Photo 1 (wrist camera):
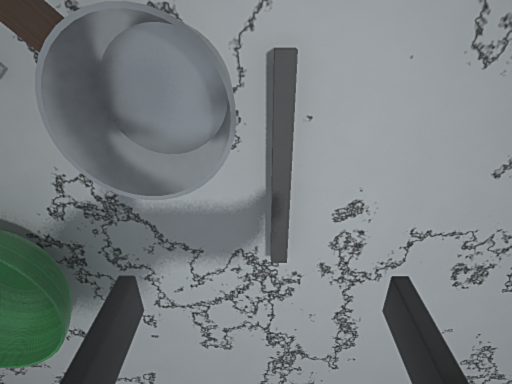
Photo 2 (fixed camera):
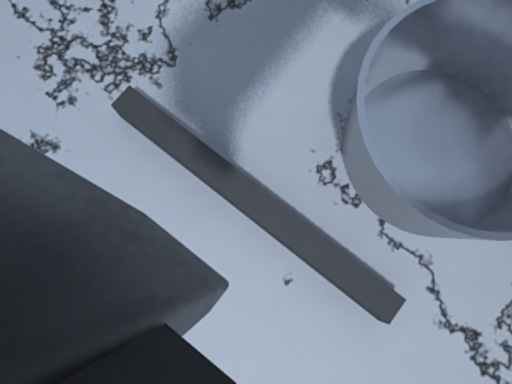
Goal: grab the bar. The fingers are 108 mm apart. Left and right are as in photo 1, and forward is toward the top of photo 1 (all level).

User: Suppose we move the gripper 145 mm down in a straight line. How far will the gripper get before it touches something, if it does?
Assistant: About 99 mm
